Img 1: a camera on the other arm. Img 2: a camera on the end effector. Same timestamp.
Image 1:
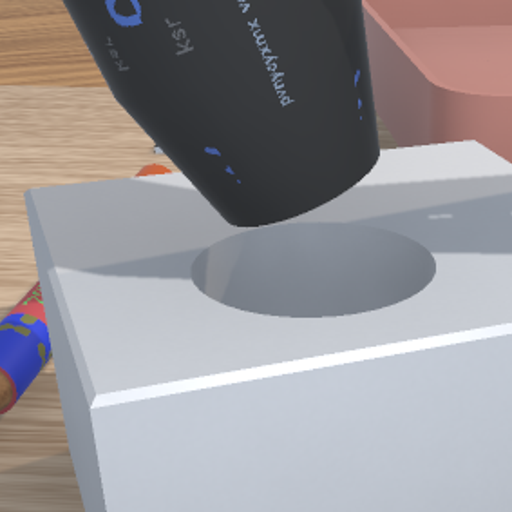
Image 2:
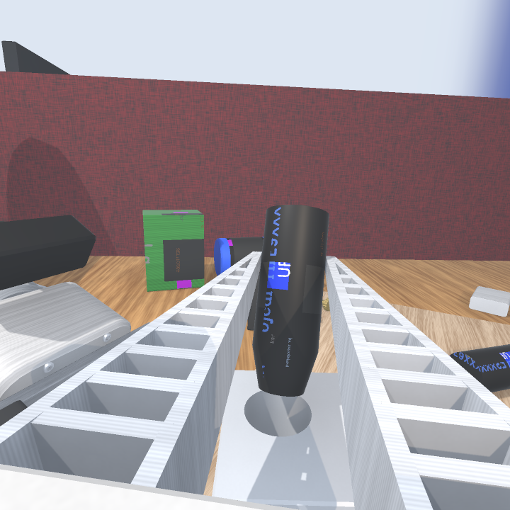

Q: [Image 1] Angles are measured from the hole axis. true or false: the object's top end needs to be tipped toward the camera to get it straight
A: false

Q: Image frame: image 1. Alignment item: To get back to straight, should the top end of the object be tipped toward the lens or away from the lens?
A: The top end should be tipped 2° away from the lens.

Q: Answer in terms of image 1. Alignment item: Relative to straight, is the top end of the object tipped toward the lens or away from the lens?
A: The top end is tipped 2° toward the lens.

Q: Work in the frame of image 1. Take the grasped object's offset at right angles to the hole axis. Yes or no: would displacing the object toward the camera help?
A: Yes

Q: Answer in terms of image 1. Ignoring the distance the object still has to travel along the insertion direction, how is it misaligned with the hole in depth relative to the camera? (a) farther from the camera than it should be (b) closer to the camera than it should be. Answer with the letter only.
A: a

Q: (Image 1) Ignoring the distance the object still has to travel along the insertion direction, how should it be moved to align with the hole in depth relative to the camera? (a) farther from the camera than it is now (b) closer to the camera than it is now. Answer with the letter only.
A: b

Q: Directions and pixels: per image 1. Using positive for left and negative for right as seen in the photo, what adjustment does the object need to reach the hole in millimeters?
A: -1.2 mm

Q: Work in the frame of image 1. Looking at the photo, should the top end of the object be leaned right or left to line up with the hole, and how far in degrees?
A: Right, 22°

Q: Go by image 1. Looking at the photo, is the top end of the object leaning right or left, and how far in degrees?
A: Left, 22°
